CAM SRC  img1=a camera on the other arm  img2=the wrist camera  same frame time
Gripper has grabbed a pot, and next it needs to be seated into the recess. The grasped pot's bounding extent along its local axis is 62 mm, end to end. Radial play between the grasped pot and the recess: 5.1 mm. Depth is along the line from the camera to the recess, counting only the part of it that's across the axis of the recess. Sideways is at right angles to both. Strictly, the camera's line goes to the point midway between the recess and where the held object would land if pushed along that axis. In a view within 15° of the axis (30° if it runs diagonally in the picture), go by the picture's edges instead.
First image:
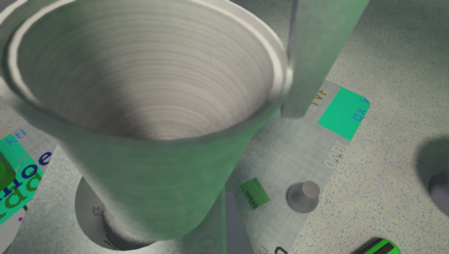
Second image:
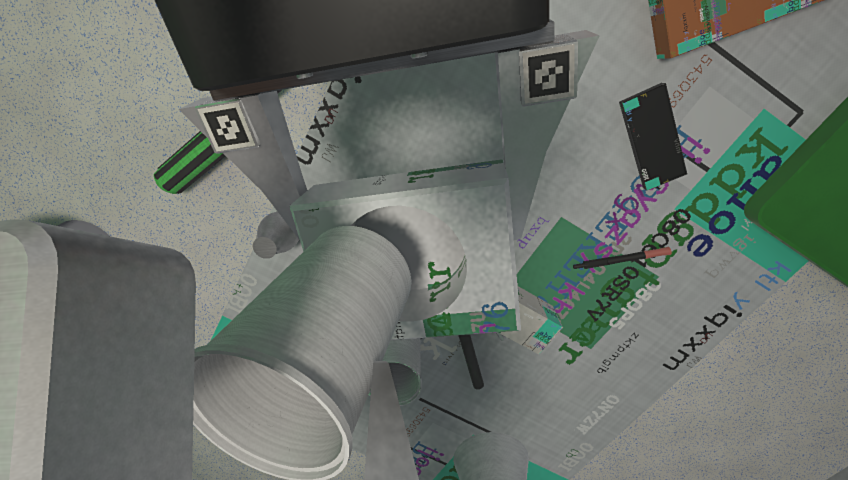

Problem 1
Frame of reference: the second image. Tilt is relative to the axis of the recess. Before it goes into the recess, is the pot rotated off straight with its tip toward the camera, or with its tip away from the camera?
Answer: It's rotated with its tip toward the camera.
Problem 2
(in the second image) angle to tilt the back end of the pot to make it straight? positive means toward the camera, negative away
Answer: +9.8°
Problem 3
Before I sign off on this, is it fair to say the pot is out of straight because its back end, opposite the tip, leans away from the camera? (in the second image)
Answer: Yes
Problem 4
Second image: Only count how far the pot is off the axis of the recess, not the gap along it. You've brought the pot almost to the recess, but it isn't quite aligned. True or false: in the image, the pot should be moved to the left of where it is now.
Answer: False
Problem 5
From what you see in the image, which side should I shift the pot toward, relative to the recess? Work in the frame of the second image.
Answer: The right
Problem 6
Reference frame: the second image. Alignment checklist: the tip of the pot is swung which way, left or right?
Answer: right
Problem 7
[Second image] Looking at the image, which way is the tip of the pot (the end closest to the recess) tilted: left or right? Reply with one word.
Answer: right
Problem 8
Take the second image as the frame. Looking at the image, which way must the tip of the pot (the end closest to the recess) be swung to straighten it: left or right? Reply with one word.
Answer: left
